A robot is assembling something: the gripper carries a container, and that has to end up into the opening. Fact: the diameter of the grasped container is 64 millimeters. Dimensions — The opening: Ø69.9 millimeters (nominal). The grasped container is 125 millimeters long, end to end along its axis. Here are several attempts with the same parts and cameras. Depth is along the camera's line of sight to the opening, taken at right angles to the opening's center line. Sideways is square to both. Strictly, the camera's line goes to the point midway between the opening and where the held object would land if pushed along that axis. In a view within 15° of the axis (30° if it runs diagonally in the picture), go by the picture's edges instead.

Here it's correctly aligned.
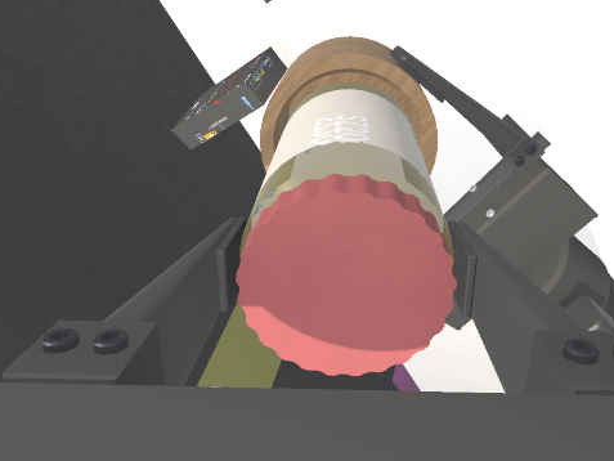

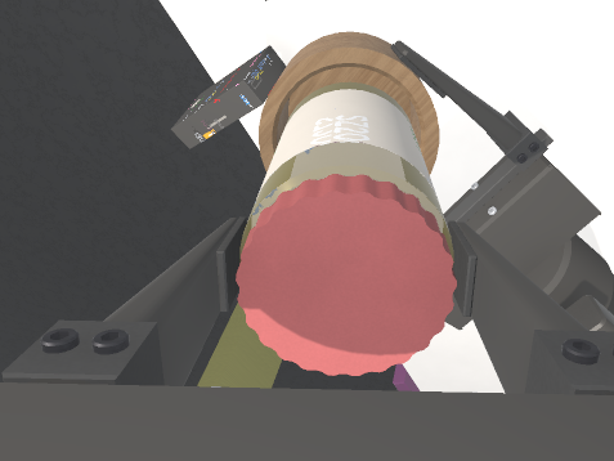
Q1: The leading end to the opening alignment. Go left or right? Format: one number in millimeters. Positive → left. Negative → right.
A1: 0.0
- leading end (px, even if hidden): (348, 148)

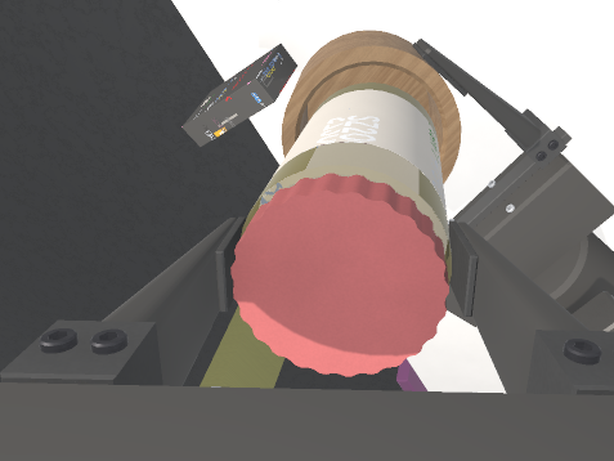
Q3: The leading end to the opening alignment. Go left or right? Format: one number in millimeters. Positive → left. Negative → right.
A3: -0.5
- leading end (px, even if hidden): (370, 149)

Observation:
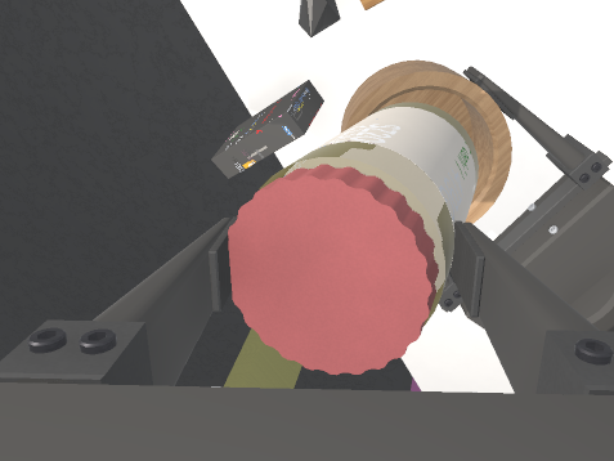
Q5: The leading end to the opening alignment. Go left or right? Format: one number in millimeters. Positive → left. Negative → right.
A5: -7.6
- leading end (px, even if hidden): (410, 169)

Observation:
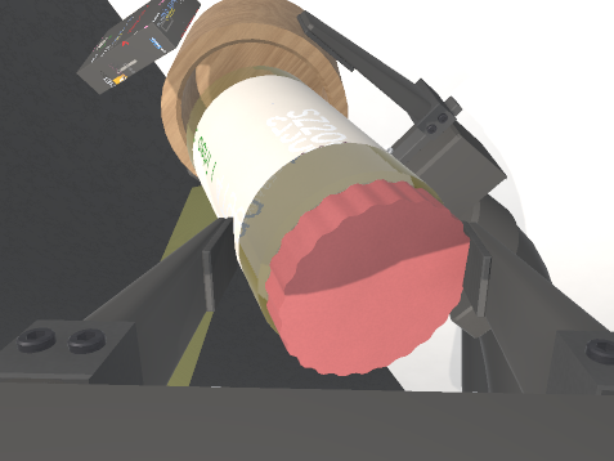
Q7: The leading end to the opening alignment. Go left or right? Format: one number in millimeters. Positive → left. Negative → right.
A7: 0.5
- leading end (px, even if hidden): (256, 135)

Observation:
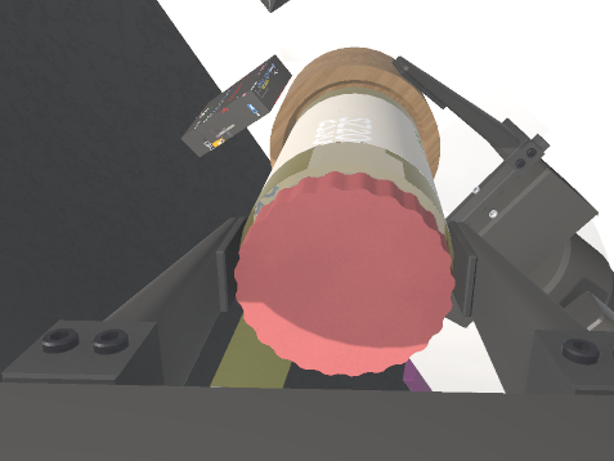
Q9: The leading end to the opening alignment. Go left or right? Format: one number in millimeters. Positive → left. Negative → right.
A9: 0.1
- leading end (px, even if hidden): (354, 153)

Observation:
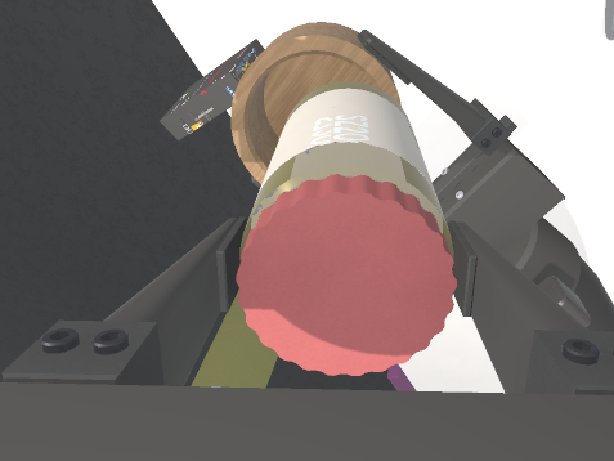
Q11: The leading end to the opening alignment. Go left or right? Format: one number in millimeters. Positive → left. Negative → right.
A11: 16.3
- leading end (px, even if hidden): (347, 148)

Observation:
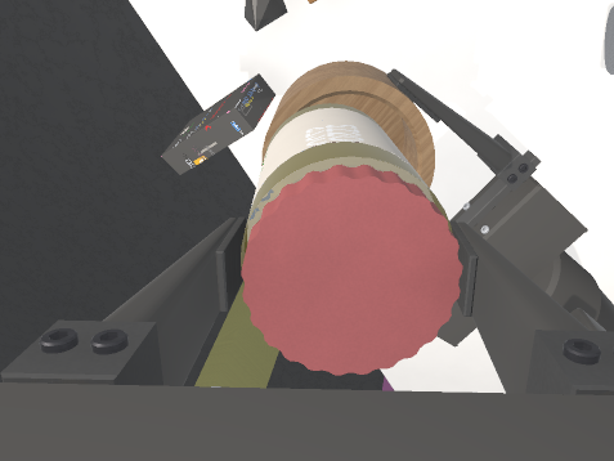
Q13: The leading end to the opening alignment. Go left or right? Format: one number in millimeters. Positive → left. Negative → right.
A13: -9.5
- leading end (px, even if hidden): (329, 169)
